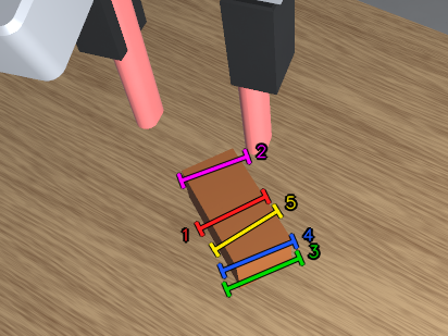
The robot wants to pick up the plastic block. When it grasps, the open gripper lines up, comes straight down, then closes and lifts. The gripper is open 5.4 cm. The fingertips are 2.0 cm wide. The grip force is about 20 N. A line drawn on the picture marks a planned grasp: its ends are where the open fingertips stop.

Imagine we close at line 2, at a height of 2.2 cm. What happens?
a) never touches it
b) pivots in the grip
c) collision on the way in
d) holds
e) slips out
d
